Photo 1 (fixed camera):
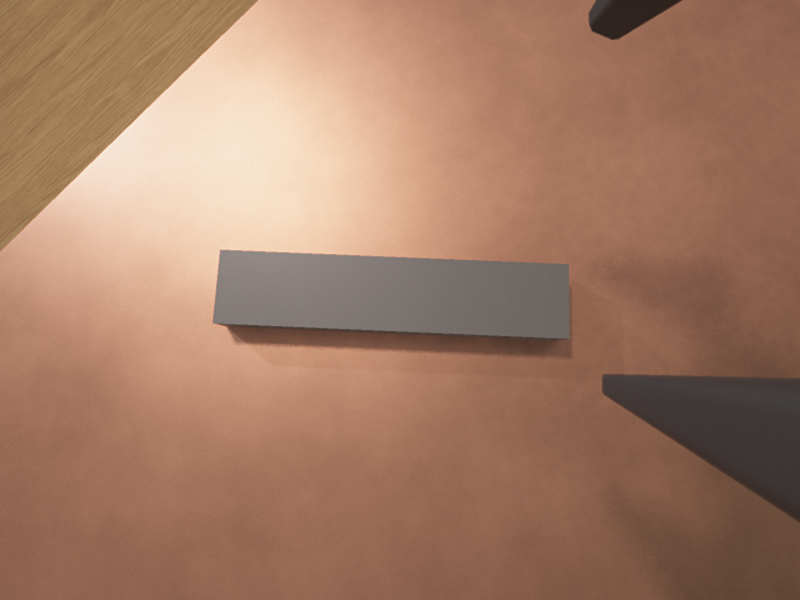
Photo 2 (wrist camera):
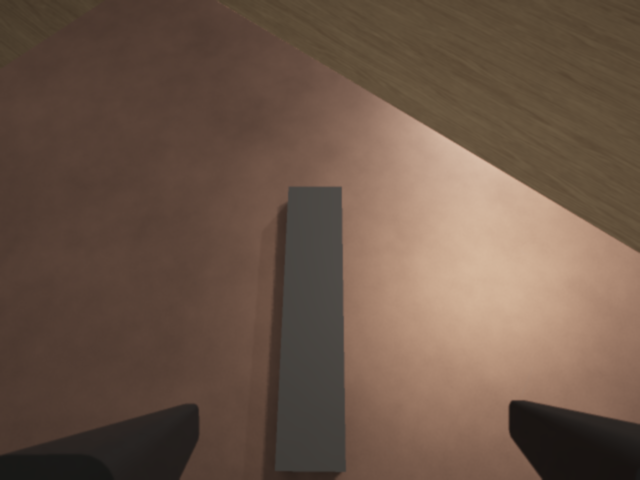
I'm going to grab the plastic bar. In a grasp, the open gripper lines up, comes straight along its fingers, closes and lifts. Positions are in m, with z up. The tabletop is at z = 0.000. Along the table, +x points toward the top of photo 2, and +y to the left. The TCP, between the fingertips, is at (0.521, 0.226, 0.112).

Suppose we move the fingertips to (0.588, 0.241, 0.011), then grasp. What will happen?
It's held firmly, and lifts cleanly.

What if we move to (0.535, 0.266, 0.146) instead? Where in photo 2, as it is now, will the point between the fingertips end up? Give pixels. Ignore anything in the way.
(214, 360)

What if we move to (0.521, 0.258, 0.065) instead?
(272, 424)

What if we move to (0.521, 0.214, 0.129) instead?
(397, 417)

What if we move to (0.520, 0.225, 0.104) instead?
(355, 426)

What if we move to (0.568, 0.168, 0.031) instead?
(448, 334)

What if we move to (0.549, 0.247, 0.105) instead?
(295, 342)

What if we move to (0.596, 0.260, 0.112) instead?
(263, 222)

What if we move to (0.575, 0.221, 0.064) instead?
(355, 305)
